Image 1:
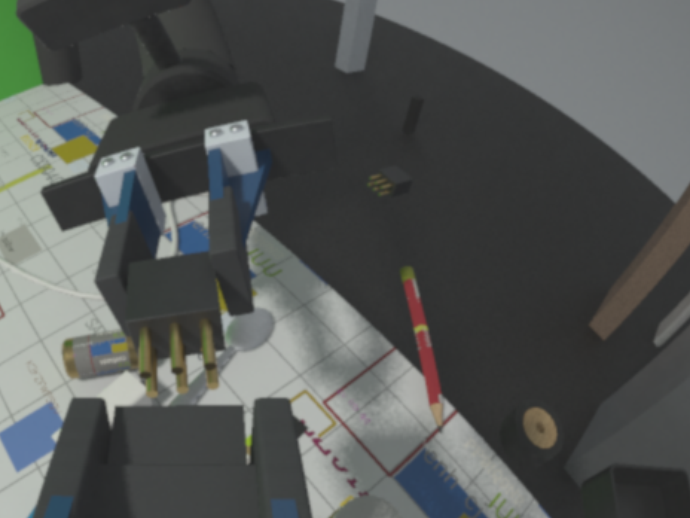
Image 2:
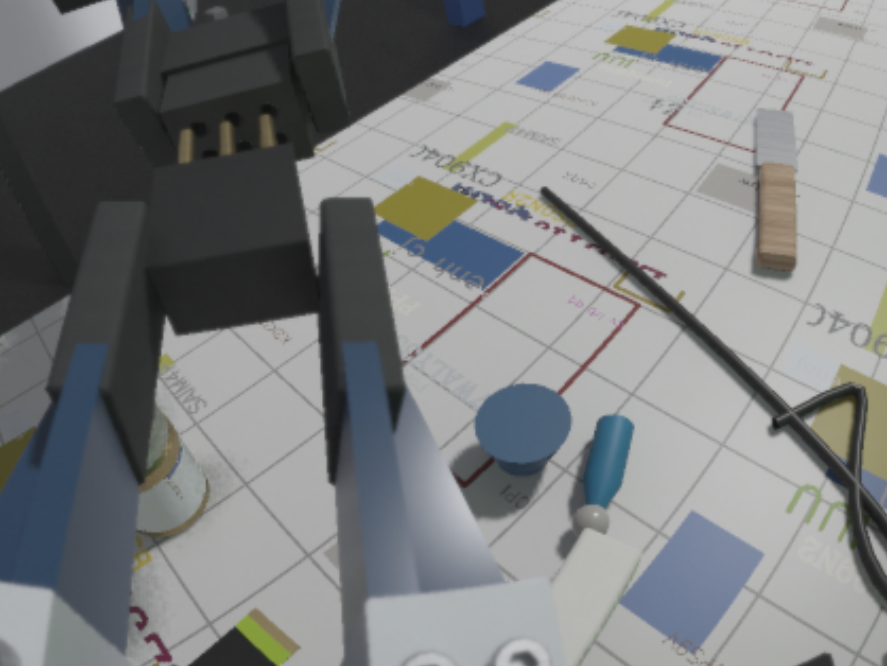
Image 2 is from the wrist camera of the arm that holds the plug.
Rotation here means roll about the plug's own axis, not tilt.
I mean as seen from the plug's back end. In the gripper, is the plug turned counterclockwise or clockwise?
counterclockwise
